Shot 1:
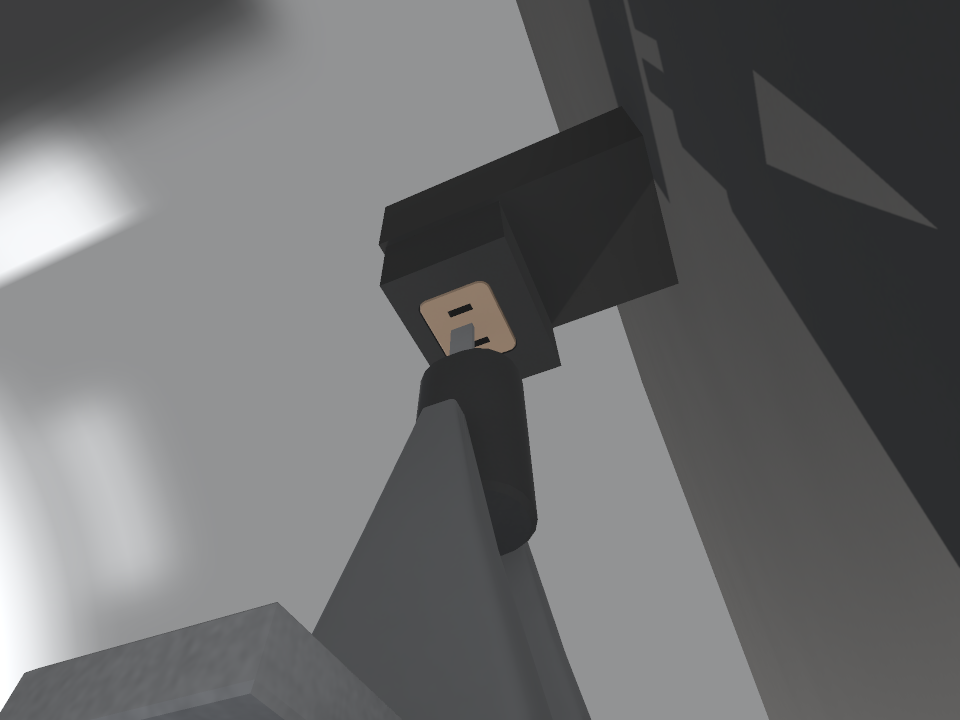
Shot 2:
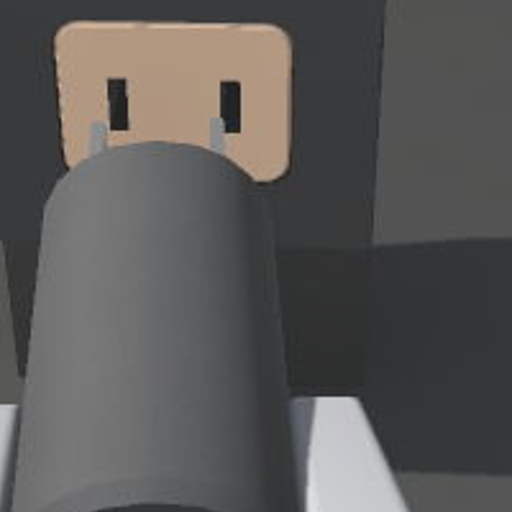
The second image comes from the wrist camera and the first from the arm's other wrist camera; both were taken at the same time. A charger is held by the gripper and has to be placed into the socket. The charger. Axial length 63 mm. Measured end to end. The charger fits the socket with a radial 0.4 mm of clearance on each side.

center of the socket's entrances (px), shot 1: (469, 327)
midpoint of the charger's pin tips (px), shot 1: (471, 345)
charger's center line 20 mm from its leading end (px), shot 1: (471, 389)
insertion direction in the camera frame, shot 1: [-0.04, -0.64, 0.77]
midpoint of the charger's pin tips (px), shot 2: (158, 142)
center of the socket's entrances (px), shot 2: (174, 105)
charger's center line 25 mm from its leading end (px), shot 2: (157, 287)
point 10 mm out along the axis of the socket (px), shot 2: (166, 155)
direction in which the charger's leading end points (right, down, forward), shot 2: [-0.01, -0.57, 0.82]
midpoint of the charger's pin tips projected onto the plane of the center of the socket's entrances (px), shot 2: (164, 106)
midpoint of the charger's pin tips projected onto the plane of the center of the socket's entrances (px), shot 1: (470, 329)
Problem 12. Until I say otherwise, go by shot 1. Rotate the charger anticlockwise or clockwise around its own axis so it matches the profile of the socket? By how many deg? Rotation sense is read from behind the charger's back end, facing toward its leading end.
0°
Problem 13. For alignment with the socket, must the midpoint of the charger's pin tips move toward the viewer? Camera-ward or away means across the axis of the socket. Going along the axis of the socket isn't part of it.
yes
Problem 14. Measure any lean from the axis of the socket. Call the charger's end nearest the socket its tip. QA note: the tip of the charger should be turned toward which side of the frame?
Left
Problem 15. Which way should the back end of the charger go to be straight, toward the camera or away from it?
Away from the camera, by 5°.
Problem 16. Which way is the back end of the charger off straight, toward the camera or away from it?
Toward the camera, by 5°.
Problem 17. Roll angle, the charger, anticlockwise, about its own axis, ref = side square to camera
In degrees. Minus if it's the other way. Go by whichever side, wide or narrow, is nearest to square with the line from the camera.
24
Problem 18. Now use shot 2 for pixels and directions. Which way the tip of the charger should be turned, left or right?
It should be turned to the right.
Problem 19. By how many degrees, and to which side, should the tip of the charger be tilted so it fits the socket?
5° to the right
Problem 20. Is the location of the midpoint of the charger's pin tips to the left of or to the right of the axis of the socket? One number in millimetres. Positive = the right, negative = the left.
-1.1
